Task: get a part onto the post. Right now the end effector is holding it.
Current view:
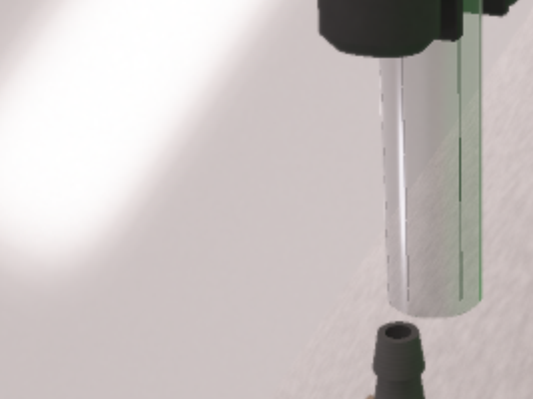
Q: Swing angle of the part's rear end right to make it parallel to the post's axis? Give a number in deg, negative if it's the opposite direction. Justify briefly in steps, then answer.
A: Leading end at x=435, y=297
20 mm back along its center line: x=431, y=135
If it were straight, that would be at x=434, y=137
The difference has a component of 2.7 px left
At about 9.03 px/mm, that's 2.7 / 9.03 = 0.3 mm
Its rear end leans asin(0.3 / 20) = 1° that way, so its leading end points right
=> +1

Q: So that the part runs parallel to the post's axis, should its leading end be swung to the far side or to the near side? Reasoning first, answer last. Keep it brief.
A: If it were straight, the part would be seen about 62° from end-on
It's seen about 64° from end-on
Its rear end leans 64 - 62 = 2° to the far side, so its leading end points to the near side
=> far side

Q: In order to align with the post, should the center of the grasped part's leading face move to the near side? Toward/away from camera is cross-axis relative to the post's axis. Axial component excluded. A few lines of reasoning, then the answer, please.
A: Leading end at x=435, y=297, post at x=398, y=331
Gap along the axis ≈ 0.4 mm
Pushed straight on, it lands at x=435, y=300
Its miss has a component of 30.8 px to the far side
Scale that way ≈ 4.31 px/mm
Offset = 30.8 / 4.31 = 7.1 mm
=> yes

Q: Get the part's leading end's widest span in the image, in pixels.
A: 94 px

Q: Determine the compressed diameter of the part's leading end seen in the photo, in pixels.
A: 42 px

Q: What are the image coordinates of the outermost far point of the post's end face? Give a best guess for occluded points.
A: x=398, y=321

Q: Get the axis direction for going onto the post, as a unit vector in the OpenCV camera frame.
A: [-0.01, 0.93, 0.36]

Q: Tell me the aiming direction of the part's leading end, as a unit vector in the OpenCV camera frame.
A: [0.00, 0.94, 0.33]

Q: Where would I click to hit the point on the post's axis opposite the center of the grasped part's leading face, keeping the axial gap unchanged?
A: x=398, y=329
